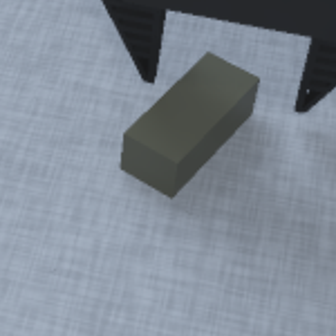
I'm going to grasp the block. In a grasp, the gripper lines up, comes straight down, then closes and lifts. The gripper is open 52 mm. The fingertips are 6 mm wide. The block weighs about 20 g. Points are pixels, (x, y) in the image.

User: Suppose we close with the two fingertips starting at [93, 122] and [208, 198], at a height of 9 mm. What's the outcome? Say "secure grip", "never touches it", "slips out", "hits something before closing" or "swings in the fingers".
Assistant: secure grip
